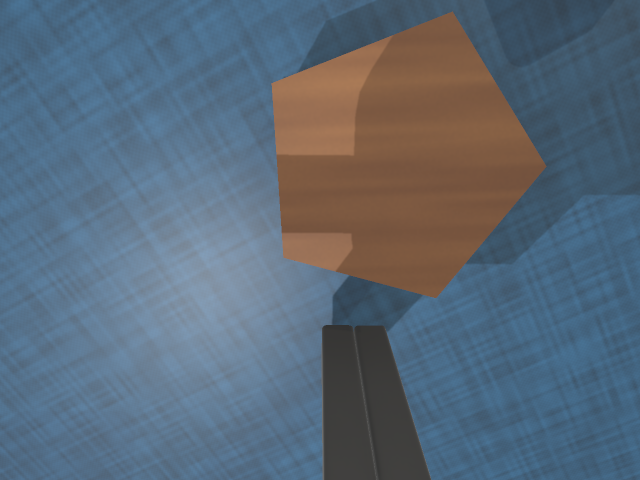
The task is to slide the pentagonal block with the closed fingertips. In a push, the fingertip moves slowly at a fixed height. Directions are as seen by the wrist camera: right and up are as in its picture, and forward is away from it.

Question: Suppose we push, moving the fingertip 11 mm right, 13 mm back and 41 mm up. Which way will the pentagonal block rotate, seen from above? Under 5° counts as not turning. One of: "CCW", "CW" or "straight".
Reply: CCW

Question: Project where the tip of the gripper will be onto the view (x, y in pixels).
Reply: (399, 195)

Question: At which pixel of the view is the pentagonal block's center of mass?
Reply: (383, 161)

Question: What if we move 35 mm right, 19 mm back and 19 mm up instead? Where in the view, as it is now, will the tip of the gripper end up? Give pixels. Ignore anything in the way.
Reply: (507, 284)

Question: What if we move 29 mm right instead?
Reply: (454, 344)

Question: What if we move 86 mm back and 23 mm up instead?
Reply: (452, 332)

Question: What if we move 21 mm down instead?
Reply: (353, 420)
